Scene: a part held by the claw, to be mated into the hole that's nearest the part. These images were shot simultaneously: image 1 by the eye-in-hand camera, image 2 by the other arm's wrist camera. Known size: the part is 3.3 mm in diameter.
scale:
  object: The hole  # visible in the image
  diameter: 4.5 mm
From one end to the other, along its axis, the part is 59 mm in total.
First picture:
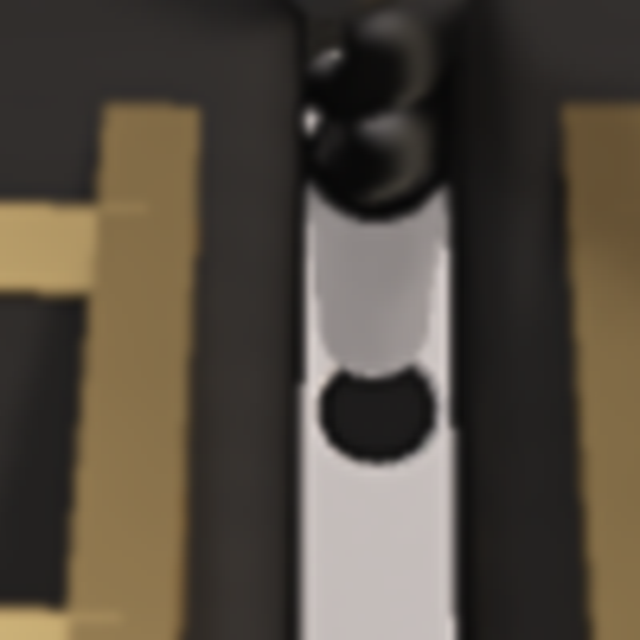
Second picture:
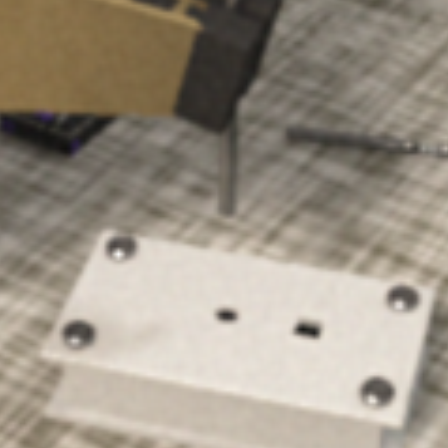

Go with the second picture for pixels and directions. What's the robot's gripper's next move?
It's lined up and straight, so push it straight in.
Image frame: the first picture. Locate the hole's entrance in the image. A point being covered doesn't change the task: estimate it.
(376, 408)
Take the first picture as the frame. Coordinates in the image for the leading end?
(373, 327)
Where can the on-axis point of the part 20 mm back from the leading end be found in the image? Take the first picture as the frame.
(375, 205)
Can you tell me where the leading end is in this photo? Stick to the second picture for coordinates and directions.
(227, 213)
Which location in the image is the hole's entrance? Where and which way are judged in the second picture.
(227, 312)
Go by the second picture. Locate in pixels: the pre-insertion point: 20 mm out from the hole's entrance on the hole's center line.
(228, 226)
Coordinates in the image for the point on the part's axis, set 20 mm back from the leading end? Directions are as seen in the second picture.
(229, 117)
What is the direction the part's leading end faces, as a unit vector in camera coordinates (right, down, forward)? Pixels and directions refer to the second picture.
[0.02, 0.74, 0.68]
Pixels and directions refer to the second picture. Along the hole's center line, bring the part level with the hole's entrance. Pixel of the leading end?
(226, 311)
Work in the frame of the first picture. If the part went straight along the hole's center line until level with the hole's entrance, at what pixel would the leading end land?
(371, 415)
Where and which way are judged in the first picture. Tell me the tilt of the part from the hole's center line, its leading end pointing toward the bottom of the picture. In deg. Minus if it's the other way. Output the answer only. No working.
0
